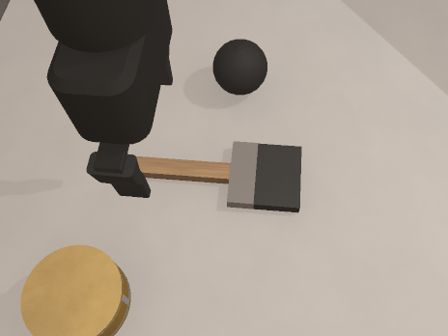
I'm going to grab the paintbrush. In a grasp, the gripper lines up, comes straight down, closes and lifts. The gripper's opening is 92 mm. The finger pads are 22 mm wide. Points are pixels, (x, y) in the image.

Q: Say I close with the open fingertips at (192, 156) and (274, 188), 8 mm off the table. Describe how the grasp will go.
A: A finger hits the paintbrush on the way in.
